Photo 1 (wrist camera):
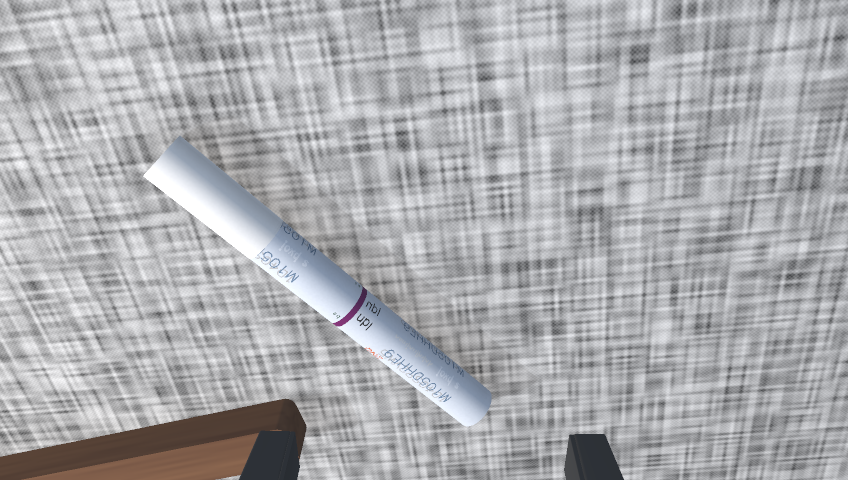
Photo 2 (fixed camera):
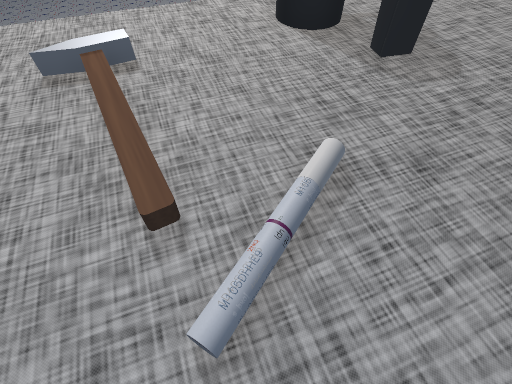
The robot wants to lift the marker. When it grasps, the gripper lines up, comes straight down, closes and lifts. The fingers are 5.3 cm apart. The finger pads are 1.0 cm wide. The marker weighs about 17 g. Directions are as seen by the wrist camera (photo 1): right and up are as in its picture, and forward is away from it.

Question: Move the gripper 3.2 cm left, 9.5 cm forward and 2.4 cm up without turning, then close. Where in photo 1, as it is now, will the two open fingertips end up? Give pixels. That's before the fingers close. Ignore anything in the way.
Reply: (257, 290) and (412, 291)

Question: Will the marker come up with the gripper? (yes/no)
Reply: yes

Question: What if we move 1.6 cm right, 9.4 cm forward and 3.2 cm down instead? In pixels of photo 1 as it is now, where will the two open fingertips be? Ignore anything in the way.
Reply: (398, 455) and (554, 457)

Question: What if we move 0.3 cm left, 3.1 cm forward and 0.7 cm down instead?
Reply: (309, 437) and (526, 440)
